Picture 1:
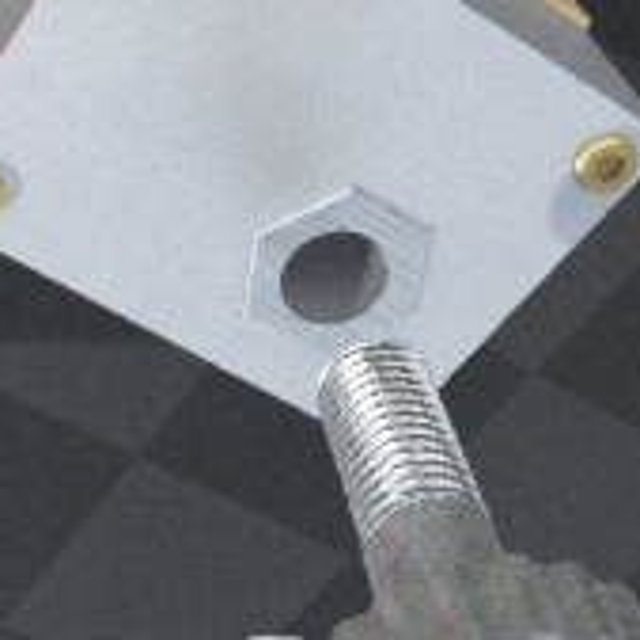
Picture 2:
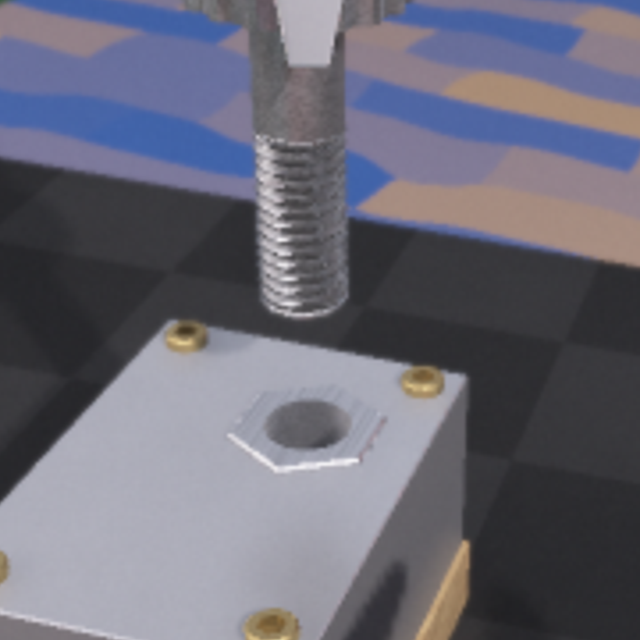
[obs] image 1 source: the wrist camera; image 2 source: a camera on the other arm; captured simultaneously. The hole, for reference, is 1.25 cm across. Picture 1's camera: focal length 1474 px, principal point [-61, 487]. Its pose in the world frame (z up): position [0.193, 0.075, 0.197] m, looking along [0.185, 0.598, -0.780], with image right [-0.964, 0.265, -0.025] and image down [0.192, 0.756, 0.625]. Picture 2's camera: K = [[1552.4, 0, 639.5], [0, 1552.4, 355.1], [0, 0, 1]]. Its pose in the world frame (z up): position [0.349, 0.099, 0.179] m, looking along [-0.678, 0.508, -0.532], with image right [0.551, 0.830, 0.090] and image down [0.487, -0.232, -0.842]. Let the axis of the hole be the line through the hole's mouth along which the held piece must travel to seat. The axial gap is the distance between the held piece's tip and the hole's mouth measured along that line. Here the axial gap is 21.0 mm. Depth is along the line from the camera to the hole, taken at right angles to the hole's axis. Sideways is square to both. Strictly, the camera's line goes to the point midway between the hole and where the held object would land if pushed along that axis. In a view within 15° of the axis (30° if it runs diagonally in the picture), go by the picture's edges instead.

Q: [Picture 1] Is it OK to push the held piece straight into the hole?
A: Yes. It's lined up and straight, so push it straight in.
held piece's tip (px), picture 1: [371, 383]
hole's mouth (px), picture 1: [334, 279]
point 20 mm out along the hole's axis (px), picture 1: [369, 377]
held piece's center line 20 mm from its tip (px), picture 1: [414, 504]
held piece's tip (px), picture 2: [304, 298]
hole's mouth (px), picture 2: [308, 424]
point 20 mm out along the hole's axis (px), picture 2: [304, 304]
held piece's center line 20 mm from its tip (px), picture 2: [300, 165]
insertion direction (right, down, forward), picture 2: [-0.09, 0.84, 0.53]
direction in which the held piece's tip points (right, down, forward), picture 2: [-0.09, 0.84, 0.53]
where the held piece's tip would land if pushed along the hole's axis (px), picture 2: [308, 424]
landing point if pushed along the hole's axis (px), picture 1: [334, 279]
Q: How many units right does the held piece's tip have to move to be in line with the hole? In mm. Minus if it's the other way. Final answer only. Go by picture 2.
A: 0
